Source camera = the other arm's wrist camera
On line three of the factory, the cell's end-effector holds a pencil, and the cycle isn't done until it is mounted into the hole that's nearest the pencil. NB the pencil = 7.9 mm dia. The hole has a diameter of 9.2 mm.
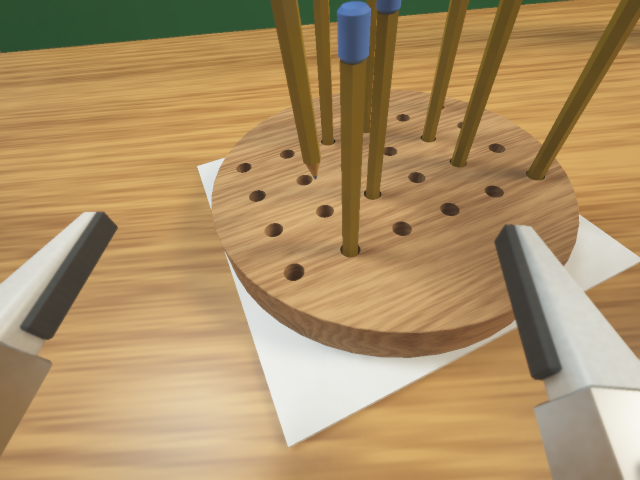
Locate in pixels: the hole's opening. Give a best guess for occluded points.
(325, 211)

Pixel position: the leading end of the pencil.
(315, 179)

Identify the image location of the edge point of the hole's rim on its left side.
(315, 211)

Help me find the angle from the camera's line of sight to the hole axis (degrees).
45°

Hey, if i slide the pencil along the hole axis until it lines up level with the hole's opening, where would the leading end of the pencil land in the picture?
(319, 221)

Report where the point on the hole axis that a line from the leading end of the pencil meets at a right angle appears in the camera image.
(321, 168)

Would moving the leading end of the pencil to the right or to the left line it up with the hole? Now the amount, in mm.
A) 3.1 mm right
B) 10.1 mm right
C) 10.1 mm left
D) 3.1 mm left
A

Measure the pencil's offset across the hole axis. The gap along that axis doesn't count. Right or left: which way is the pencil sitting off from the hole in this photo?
left

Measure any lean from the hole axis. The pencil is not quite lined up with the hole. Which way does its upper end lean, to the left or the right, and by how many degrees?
To the left, 4°

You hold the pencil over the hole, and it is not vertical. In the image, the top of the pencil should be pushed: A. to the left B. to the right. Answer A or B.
B

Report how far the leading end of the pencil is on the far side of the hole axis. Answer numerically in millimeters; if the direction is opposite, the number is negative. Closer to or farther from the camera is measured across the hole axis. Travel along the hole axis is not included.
-7.1

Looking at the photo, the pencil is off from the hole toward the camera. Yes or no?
Yes

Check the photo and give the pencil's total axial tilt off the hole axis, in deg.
4°
